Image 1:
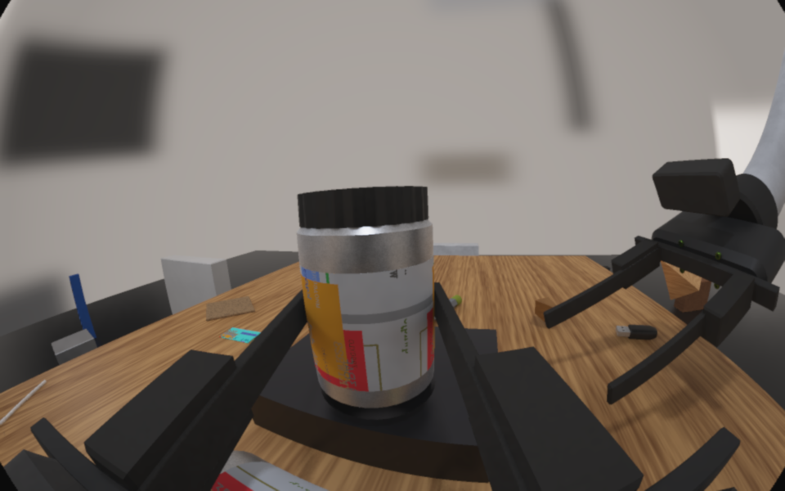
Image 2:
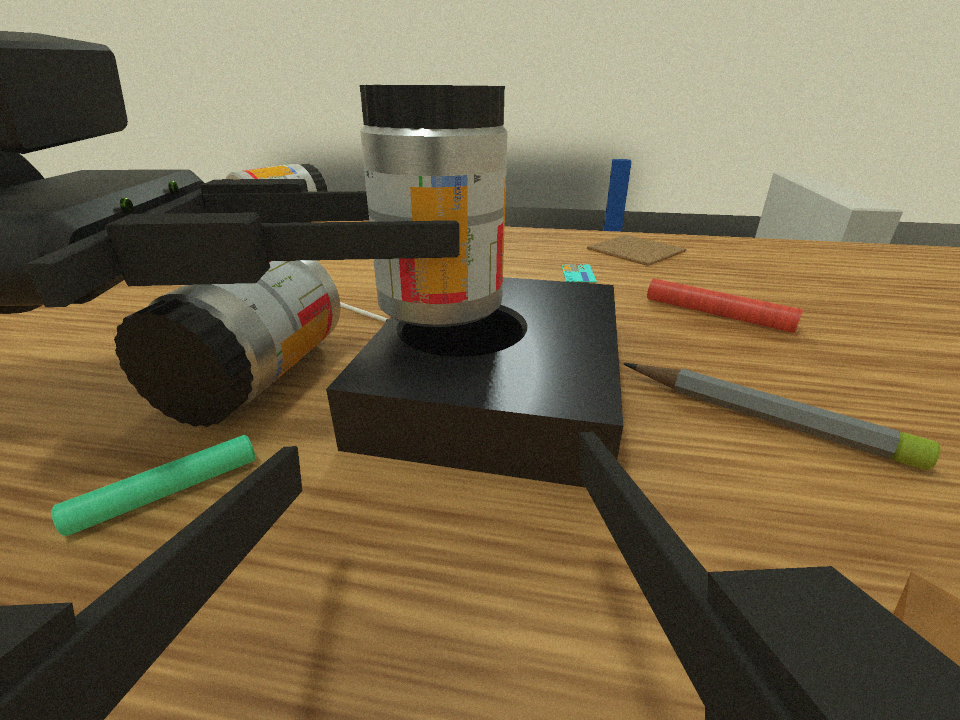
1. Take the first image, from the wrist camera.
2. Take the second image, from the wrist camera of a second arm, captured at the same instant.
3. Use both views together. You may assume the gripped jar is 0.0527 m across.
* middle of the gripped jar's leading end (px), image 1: (375, 373)
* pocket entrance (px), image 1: (377, 380)
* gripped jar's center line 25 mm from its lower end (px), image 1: (371, 325)
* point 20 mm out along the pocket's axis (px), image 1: (374, 347)
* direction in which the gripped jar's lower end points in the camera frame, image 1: [0.05, 0.99, 0.15]
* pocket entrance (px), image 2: (462, 324)
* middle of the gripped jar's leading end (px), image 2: (440, 302)
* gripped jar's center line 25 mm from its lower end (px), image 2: (438, 245)
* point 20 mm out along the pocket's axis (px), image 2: (461, 282)
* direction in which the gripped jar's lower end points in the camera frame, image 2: [-0.01, 0.87, 0.49]
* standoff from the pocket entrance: 11.2 mm
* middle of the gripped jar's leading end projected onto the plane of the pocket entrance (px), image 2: (441, 326)
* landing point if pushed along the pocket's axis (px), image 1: (377, 391)

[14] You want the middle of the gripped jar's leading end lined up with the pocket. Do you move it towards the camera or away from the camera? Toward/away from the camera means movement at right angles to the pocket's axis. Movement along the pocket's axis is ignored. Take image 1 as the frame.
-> away

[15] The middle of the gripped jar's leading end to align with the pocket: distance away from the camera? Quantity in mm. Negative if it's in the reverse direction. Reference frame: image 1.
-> 9.1

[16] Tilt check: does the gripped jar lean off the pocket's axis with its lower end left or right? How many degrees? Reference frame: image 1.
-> 0 deg

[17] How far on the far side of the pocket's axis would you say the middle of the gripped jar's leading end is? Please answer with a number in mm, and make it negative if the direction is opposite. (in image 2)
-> -0.6
